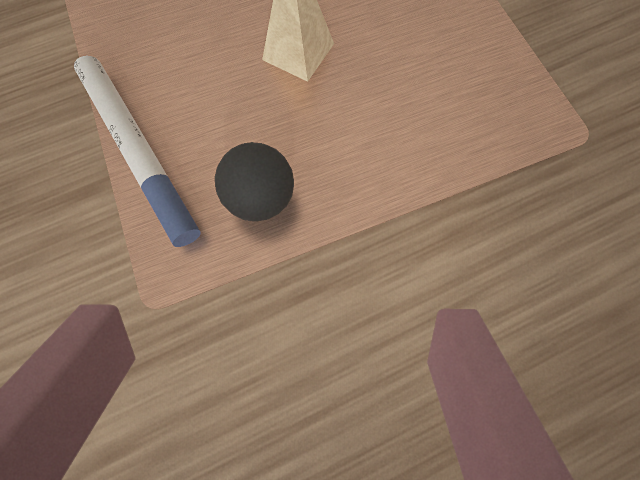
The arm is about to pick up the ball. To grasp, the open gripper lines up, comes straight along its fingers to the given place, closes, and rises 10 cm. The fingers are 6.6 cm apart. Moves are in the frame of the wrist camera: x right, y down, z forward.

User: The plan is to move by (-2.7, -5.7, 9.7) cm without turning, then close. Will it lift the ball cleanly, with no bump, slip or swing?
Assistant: No.

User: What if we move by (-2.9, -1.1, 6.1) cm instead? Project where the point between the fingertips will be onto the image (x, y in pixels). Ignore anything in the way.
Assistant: (223, 264)

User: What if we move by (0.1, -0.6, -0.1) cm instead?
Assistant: (283, 309)

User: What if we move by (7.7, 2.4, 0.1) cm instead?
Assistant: (628, 442)

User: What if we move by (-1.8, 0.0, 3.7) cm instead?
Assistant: (237, 304)
